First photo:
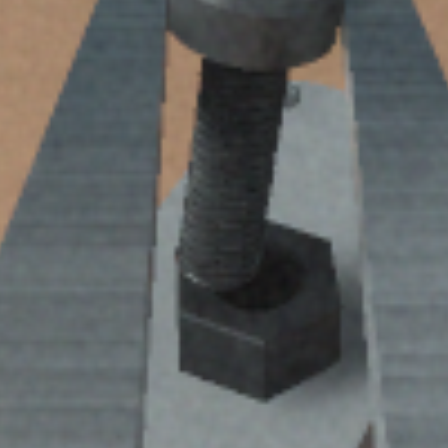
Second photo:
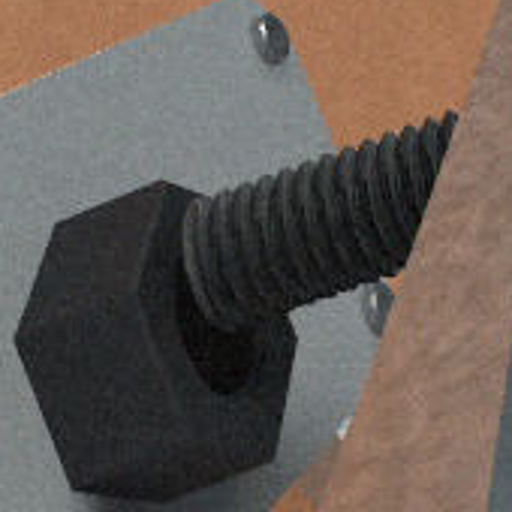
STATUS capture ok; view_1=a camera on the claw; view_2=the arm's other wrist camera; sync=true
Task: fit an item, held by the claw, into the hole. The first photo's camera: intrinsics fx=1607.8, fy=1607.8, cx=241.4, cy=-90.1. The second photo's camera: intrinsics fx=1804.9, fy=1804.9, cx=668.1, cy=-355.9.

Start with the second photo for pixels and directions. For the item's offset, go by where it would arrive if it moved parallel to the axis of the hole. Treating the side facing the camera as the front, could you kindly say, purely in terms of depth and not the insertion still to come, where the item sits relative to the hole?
In front of it
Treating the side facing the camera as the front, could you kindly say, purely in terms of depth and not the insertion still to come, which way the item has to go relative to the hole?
Toward the back
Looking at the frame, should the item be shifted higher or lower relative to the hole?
Lower
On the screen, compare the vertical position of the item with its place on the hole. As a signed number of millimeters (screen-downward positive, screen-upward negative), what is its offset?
-3.7 mm
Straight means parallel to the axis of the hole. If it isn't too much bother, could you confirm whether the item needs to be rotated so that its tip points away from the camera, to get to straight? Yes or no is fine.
Yes
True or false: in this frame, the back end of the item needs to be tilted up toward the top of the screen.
True
